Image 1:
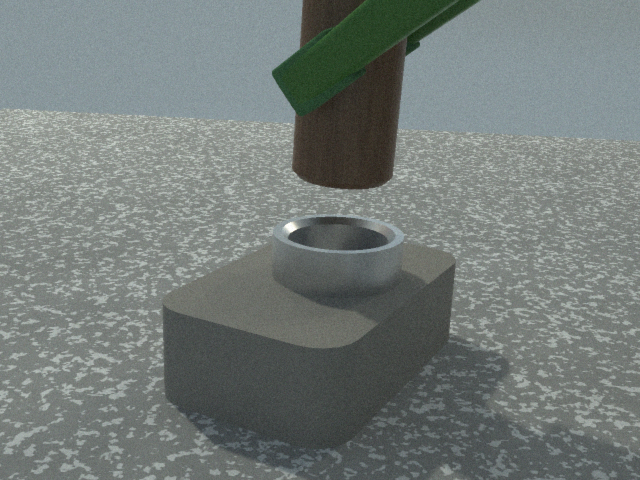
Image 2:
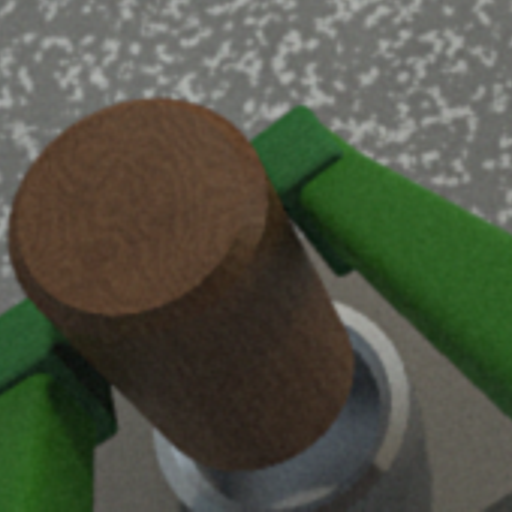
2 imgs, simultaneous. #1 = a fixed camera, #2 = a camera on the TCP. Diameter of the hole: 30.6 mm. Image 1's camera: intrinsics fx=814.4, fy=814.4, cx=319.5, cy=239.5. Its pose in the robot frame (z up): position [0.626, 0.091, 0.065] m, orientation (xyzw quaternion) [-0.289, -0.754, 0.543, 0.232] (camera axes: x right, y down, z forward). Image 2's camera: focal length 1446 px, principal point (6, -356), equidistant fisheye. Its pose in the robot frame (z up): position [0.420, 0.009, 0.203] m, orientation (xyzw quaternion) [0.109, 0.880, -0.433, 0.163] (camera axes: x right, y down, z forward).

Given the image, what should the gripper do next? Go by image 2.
It's lined up and straight, so guide it straight in.
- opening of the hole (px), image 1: (338, 232)
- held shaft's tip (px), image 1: (341, 178)
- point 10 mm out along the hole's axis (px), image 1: (339, 200)
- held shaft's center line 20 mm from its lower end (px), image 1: (347, 110)
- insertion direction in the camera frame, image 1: [-0.04, 0.95, 0.30]
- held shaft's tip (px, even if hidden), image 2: (251, 377)
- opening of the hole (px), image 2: (278, 412)
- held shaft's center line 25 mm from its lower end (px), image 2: (208, 316)
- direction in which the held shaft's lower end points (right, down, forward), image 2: [0.36, 0.71, 0.60]
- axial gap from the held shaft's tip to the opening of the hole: 17.0 mm
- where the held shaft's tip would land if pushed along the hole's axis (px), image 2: (279, 413)
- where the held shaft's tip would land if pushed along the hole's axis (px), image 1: (339, 232)
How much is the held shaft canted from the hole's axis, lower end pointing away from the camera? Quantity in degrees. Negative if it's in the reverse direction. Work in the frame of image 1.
0
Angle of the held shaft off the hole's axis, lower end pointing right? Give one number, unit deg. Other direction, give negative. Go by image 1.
-2
